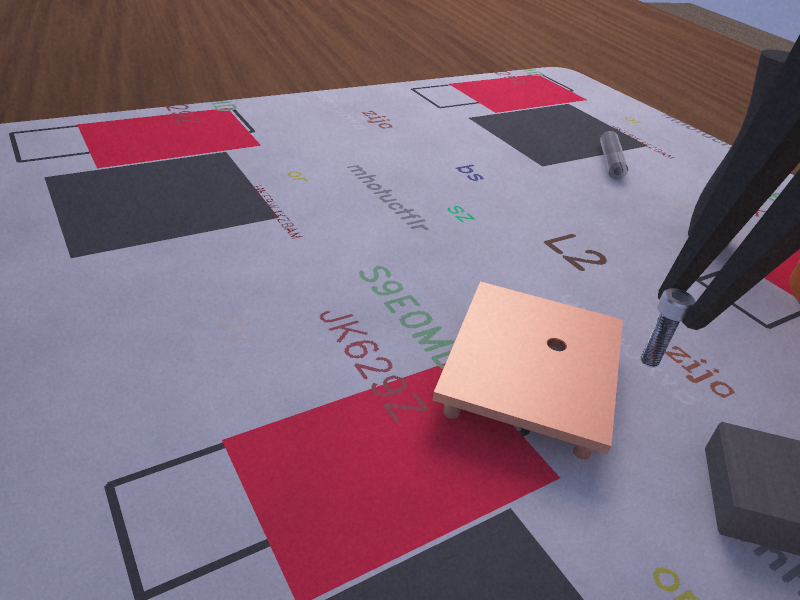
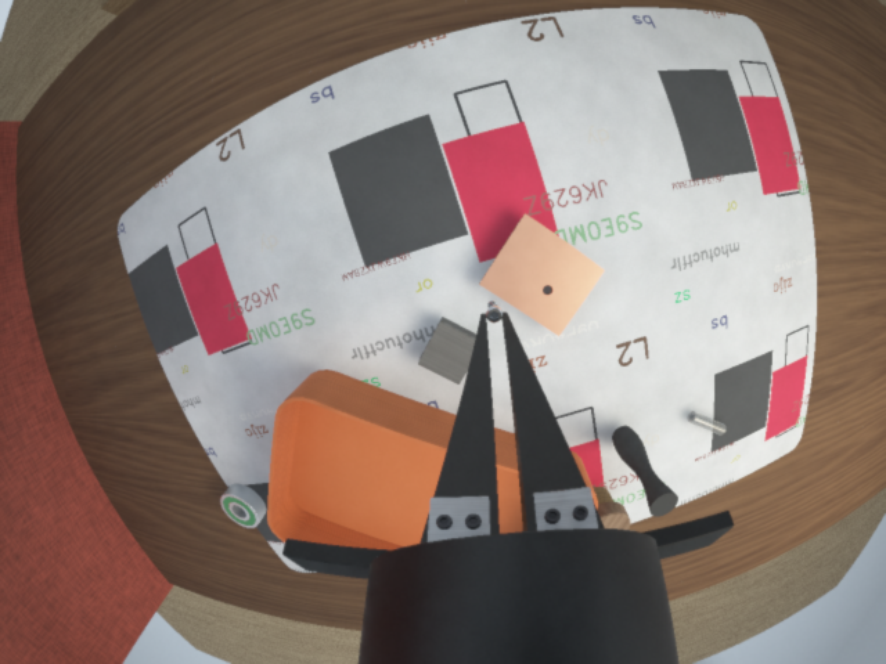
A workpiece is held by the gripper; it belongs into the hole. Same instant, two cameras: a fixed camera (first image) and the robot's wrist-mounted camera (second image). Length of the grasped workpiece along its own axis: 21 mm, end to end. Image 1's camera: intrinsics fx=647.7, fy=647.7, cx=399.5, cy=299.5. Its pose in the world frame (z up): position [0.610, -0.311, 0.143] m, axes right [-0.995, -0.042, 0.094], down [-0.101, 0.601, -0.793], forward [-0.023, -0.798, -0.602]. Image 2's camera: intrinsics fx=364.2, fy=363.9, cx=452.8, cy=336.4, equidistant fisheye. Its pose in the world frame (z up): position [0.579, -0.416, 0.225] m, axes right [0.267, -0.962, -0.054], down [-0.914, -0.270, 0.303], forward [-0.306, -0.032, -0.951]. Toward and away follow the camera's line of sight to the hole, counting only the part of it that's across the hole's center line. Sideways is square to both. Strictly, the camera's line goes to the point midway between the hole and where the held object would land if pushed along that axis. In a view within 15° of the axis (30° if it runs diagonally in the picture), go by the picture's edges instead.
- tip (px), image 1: (649, 361)
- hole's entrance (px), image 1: (556, 344)
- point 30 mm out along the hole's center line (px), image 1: (581, 266)
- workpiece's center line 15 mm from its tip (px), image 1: (670, 316)
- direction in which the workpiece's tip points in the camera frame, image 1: [-0.12, 0.79, 0.60]
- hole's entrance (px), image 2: (547, 290)
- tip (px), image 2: (492, 304)
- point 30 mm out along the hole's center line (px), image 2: (558, 300)
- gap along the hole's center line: 24 mm
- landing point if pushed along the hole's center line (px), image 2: (490, 296)
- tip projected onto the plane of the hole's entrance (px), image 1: (621, 424)

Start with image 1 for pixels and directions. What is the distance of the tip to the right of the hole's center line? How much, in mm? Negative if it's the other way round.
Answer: 25

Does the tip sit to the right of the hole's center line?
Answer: yes

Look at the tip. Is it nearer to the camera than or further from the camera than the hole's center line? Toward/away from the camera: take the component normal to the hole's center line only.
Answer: nearer

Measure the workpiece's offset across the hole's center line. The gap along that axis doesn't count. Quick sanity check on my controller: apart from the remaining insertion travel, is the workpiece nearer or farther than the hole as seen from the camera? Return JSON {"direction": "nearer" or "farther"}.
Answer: {"direction": "nearer"}

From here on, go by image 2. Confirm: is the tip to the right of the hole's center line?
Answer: no
